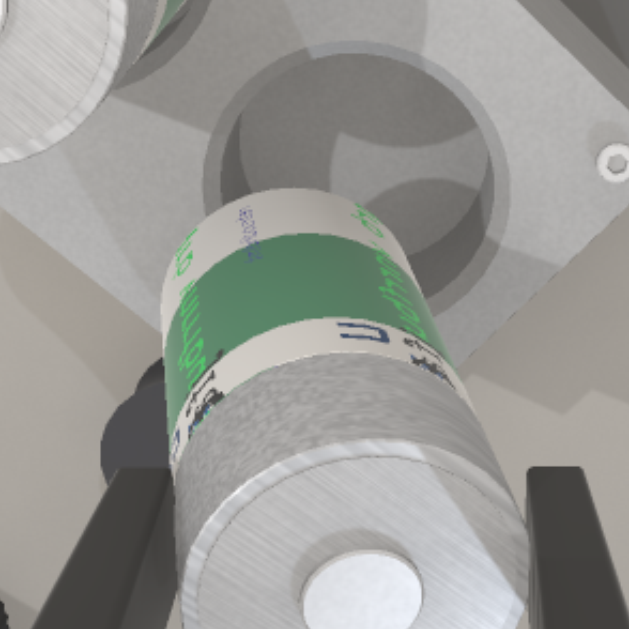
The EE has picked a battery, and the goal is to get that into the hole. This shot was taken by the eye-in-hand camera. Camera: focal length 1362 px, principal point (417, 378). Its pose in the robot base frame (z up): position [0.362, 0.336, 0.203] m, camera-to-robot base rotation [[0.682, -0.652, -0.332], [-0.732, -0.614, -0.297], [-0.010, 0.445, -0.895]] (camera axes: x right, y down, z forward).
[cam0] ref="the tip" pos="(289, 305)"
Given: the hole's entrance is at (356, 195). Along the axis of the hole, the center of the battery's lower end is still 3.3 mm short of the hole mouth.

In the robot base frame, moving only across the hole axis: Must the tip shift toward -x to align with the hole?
no
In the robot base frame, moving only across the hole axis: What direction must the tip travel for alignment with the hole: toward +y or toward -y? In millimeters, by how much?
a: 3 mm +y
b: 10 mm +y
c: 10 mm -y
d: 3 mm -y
a
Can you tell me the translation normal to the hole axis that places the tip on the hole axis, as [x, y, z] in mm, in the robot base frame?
[16.3, 3.0, 0.0]
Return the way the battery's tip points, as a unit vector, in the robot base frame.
[-0.10, 0.18, -0.98]
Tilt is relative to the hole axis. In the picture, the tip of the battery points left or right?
left
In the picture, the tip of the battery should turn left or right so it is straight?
right
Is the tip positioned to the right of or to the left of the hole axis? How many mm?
left, 6 mm
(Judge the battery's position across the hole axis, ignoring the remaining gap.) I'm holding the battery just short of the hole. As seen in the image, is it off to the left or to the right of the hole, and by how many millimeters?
To the left, 6 mm
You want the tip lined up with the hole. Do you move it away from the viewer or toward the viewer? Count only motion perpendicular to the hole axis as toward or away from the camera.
toward
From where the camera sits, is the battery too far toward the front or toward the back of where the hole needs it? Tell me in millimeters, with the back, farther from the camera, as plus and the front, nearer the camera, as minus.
+16 mm
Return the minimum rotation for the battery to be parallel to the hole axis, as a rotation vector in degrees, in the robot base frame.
[-10, -6, 0]
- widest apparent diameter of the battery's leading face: 253 px
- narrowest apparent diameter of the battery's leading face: 226 px
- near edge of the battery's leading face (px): (312, 188)
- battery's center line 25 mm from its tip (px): (312, 400)
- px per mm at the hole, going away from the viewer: 7.4
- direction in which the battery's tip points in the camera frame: [-0.19, -0.48, 0.86]
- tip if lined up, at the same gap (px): (355, 204)
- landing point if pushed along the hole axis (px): (291, 296)
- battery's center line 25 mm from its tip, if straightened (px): (268, 393)
